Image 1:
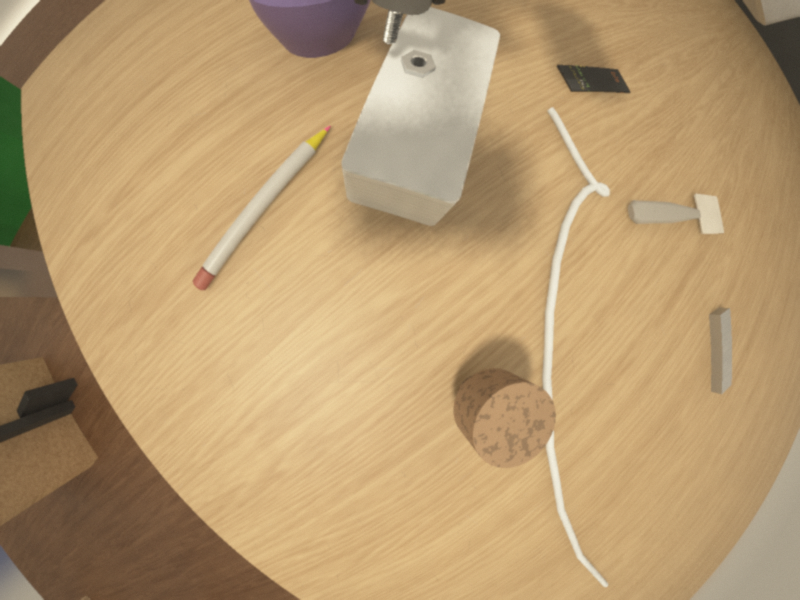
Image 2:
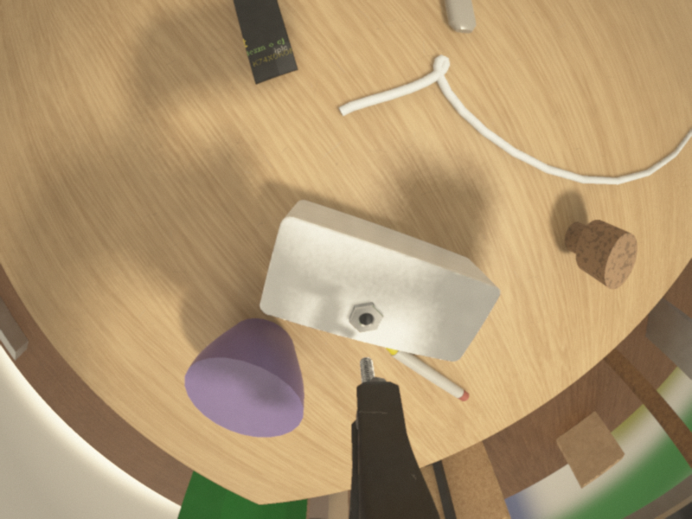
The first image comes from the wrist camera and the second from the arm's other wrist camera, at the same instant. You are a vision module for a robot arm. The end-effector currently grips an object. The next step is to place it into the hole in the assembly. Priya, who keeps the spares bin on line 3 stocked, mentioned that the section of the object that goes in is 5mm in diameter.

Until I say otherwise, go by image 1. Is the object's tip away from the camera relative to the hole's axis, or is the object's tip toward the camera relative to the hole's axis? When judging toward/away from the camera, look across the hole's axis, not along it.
Toward
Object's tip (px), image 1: (389, 40)
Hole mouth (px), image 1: (418, 61)
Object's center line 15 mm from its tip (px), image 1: (396, 11)
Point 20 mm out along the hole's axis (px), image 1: (427, 26)
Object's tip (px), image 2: (366, 361)
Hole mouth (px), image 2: (366, 319)
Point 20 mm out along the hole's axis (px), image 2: (370, 352)
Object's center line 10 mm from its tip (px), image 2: (368, 378)
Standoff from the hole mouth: 11 mm
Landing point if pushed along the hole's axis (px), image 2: (364, 343)
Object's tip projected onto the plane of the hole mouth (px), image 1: (387, 59)
